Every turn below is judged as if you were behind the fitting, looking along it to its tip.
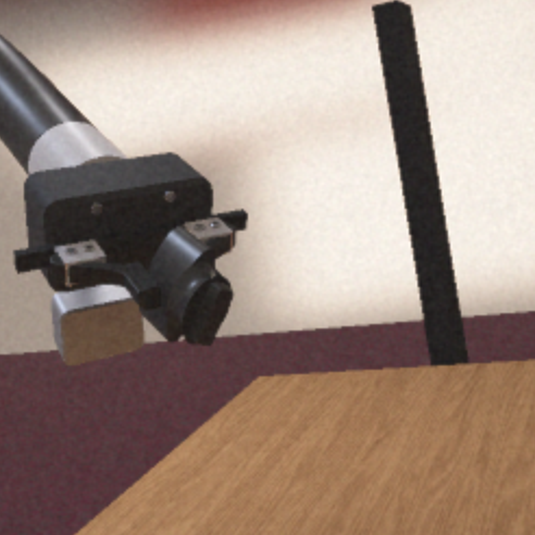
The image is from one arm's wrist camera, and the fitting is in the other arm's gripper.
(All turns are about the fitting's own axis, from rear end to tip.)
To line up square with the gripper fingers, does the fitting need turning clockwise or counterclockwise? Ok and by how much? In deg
clockwise, 27°
